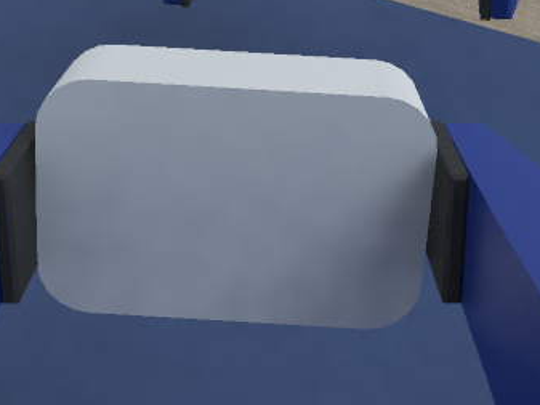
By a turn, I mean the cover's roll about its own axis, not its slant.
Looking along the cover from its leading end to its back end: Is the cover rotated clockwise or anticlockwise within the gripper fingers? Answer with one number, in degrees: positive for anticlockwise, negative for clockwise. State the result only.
3

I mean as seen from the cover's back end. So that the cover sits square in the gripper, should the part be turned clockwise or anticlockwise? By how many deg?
anticlockwise, 3°

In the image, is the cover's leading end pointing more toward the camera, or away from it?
away
